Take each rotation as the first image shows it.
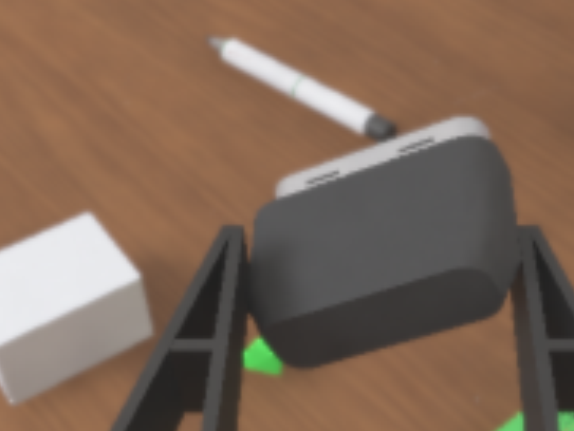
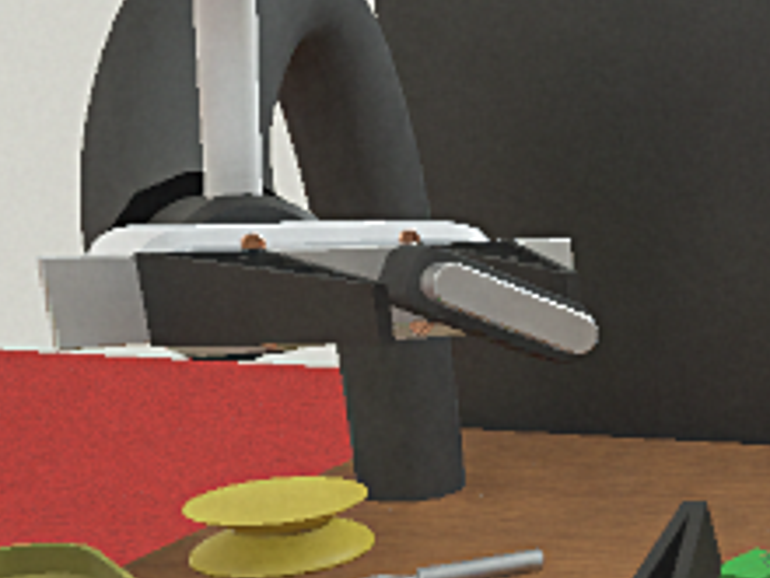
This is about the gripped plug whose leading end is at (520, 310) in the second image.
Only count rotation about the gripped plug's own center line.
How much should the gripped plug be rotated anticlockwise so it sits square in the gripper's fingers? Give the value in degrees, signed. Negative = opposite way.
-25.5
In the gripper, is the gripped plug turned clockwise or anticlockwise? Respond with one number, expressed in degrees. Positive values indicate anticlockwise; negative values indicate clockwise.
25.5
